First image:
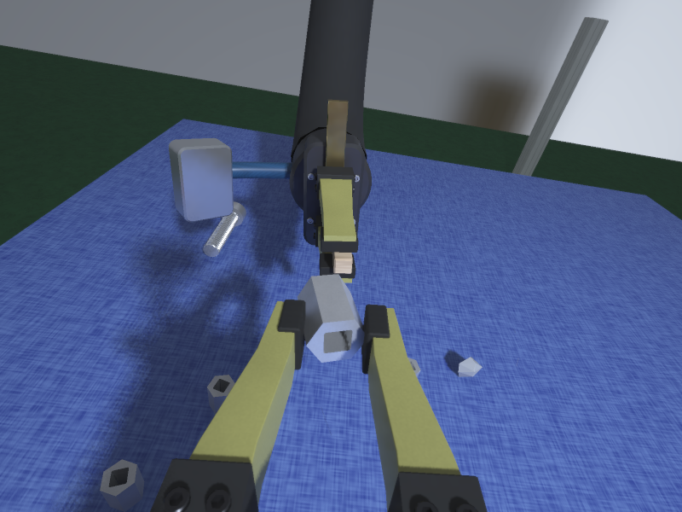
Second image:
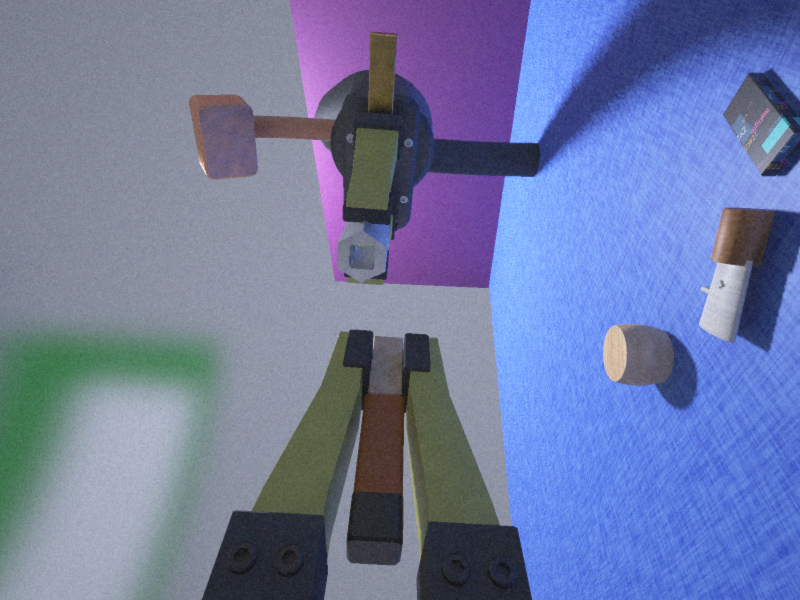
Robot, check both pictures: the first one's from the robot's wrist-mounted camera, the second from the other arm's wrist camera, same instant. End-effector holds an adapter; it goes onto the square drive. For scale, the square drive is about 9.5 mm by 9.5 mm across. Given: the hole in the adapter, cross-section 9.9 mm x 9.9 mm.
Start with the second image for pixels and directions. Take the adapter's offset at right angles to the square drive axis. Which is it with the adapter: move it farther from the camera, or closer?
Move it farther from the camera, 10.2 mm.

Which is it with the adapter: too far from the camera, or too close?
Too close to the camera, 10.2 mm.

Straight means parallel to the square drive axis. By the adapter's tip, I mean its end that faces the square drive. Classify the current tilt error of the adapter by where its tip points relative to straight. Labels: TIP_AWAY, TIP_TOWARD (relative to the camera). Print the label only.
TIP_TOWARD

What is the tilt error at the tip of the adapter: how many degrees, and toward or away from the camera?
9° toward the camera

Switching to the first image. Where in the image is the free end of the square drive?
(343, 267)

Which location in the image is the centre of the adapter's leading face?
(324, 293)

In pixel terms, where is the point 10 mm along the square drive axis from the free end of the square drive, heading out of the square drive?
(344, 278)

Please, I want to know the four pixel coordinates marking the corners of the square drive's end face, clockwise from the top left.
(335, 260), (351, 260), (350, 273), (335, 273)

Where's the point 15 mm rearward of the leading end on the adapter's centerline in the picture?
(331, 318)

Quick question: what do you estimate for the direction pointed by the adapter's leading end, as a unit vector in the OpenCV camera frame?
[-0.21, -0.53, 0.82]

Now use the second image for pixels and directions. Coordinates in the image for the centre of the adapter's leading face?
(361, 257)

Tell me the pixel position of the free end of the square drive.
(388, 345)

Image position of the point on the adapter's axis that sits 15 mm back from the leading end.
(365, 244)

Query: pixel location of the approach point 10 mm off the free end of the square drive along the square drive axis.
(389, 327)

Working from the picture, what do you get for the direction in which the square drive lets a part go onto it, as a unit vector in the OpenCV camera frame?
[-0.02, 0.58, -0.82]

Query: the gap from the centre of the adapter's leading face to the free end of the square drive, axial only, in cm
3.83

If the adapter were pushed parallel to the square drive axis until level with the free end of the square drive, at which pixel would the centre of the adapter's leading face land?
(350, 317)

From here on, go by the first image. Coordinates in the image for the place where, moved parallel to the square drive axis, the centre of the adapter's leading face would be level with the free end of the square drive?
(322, 245)

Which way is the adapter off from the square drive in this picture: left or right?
left

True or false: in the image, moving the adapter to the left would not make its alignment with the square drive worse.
False
